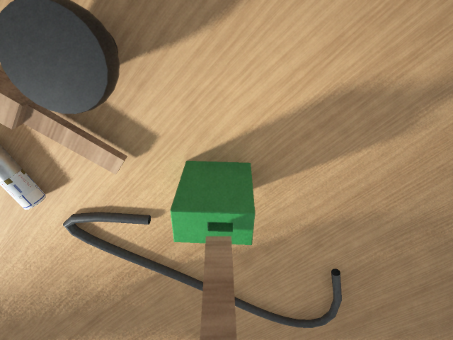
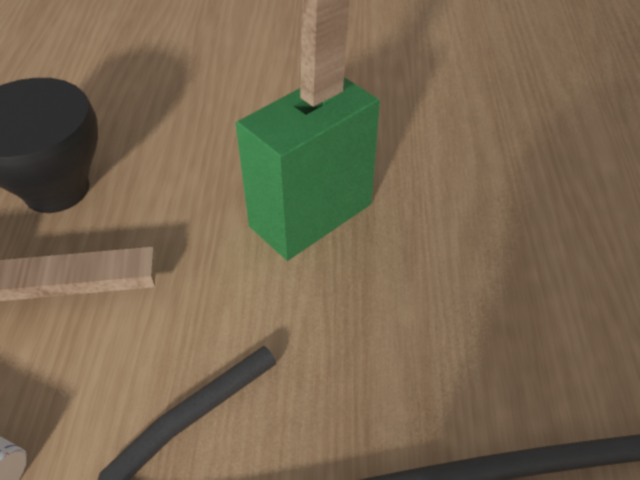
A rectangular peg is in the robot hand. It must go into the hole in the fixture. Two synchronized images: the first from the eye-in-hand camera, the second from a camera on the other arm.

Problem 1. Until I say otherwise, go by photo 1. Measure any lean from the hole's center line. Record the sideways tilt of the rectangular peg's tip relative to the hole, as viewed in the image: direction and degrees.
Left, 3°
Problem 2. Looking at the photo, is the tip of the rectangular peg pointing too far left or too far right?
It's pointing too far left.
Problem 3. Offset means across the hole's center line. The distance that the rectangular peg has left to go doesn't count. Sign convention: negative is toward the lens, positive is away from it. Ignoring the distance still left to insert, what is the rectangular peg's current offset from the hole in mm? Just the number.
3.8
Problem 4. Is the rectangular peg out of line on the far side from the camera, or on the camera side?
On the far side from the camera, 3.8 mm.
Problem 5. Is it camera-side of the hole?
No.
